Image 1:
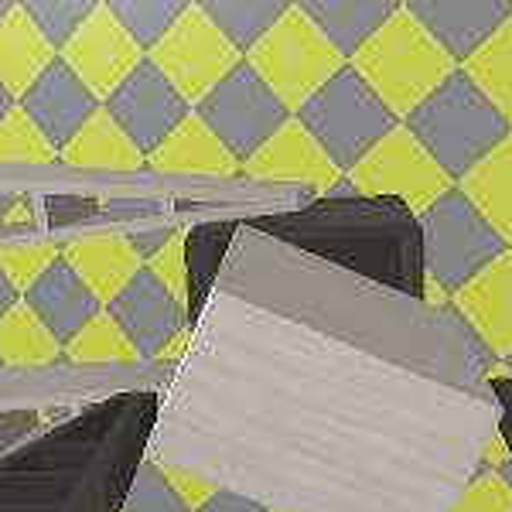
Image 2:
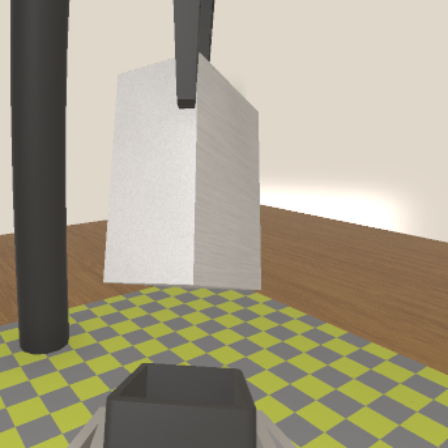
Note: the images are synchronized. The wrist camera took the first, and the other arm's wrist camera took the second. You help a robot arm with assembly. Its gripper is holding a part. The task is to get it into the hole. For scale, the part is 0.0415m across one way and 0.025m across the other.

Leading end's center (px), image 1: (319, 332)
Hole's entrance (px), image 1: (306, 304)
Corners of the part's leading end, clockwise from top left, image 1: (239, 222), (454, 315), (395, 437), (184, 348)
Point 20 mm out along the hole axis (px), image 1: (306, 328)
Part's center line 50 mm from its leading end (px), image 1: (322, 420)
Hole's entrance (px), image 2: (186, 380)
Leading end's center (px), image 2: (189, 286)
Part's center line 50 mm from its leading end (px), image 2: (193, 113)
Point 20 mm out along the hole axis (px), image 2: (188, 297)
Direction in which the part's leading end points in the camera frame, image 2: [-0.04, 0.97, -0.24]
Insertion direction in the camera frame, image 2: [-0.04, 0.97, -0.24]
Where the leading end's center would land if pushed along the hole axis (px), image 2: (187, 378)
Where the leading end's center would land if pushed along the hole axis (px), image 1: (318, 304)
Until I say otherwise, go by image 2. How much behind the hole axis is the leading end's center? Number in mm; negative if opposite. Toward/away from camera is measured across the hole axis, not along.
2.3
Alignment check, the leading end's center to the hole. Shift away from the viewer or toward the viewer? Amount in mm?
Toward, 2.3 mm
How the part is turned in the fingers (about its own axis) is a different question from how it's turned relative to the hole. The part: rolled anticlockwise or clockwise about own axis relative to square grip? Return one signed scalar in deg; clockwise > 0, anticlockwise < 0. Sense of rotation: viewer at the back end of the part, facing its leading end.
25.9
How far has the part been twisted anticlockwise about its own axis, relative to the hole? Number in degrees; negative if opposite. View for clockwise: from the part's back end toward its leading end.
-25.9
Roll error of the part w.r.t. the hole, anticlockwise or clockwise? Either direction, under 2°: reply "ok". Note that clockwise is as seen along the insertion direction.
Clockwise
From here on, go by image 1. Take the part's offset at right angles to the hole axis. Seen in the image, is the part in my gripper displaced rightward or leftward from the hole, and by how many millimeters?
Rightward, 2.3 mm
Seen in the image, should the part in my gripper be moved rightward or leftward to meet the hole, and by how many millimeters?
Leftward, 2.3 mm
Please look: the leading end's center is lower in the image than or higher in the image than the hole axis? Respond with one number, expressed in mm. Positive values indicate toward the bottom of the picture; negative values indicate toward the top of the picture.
0.0
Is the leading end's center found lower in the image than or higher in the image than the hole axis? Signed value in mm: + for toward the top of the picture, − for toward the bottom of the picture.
0.0
